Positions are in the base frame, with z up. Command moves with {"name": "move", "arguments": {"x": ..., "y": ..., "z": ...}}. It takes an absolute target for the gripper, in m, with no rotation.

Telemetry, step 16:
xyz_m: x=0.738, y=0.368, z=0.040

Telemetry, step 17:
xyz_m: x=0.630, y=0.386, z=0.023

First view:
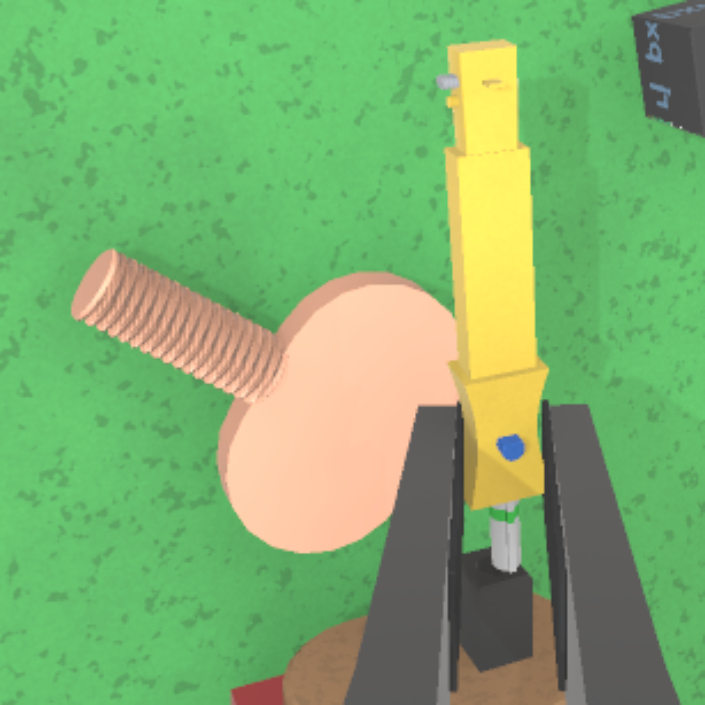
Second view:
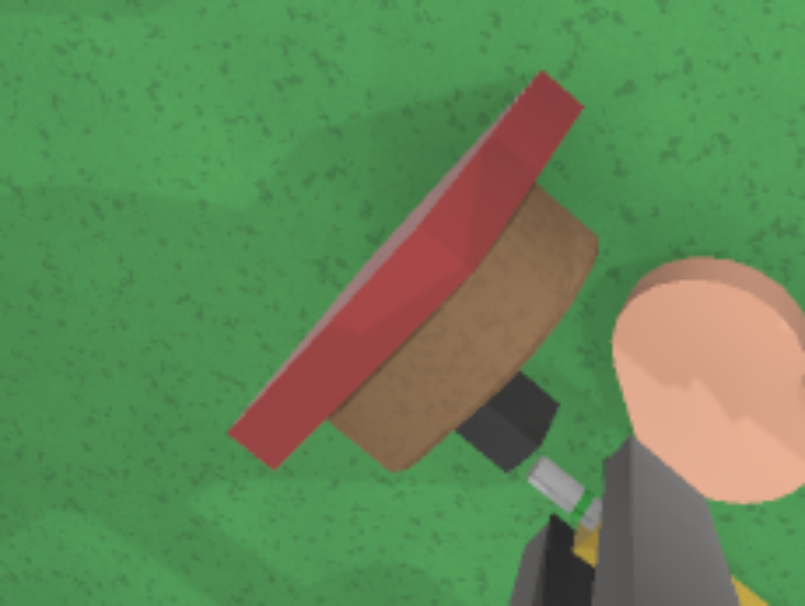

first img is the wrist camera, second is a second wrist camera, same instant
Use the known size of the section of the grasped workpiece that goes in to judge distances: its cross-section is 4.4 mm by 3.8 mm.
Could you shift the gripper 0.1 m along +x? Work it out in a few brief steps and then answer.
Now at x=0.630, y=0.386, z=0.023
Move by x=0.100, y=0.000, z=0.000
x: 0.630 + 0.100 = 0.730
y: 0.386 + 0.000 = 0.386
z: 0.023 + 0.000 = 0.023
So: {"name": "move", "arguments": {"x": 0.730, "y": 0.386, "z": 0.023}}
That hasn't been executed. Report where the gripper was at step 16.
x=0.738, y=0.368, z=0.040
